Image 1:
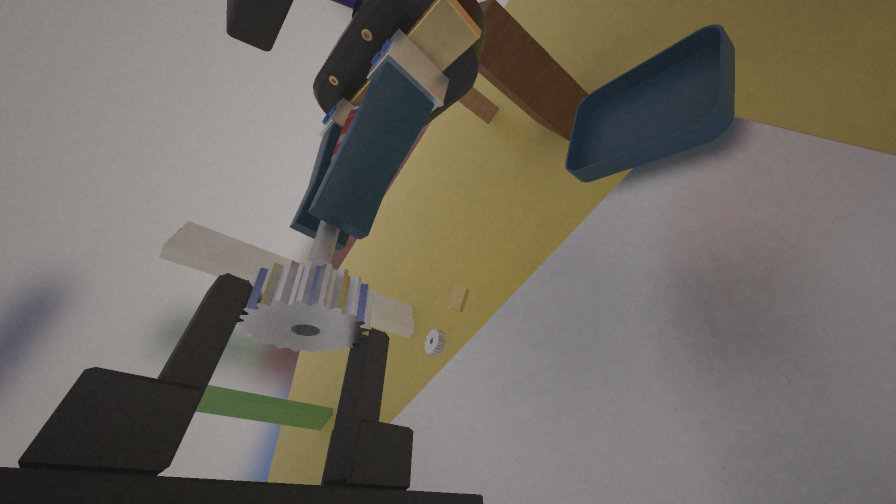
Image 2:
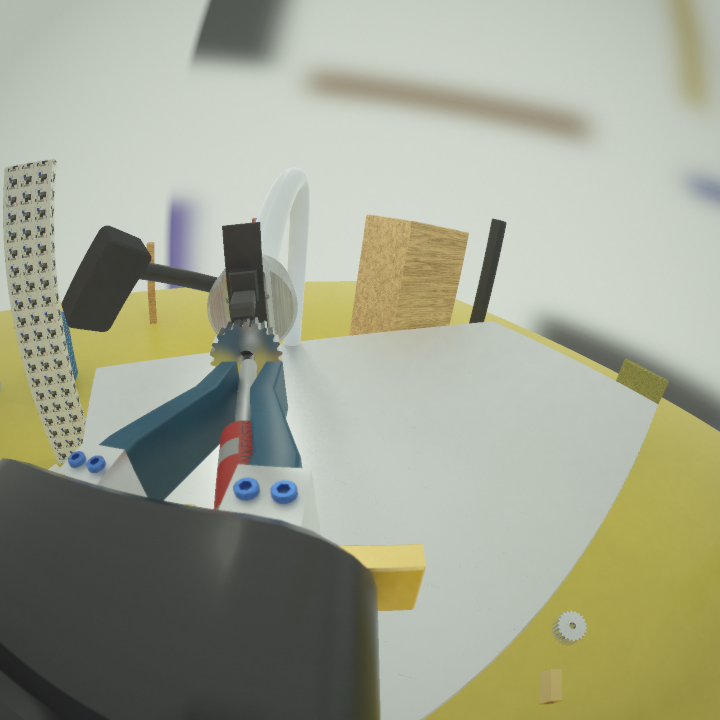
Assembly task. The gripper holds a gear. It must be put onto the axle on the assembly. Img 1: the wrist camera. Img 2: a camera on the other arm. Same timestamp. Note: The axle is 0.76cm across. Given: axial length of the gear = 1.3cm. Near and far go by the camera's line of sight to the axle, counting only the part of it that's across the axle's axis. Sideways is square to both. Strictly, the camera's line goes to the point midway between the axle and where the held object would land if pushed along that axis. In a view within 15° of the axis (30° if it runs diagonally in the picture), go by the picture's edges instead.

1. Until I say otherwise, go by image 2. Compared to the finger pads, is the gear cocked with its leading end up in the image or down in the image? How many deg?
4° up
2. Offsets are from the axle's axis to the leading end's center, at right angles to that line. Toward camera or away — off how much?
1 mm away from the camera.
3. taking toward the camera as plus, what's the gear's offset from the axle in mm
-1 mm
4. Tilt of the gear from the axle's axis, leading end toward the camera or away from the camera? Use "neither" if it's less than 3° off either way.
neither
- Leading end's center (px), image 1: [314, 293]
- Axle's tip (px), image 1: [318, 264]
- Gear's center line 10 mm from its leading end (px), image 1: [307, 321]
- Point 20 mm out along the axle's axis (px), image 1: [302, 316]
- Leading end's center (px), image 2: [246, 358]
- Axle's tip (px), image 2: [248, 366]
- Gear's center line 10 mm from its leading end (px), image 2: [246, 351]
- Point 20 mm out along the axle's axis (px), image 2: [249, 350]
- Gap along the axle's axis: 12 mm
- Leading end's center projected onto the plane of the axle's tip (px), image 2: [245, 368]
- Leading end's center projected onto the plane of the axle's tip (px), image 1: [323, 263]
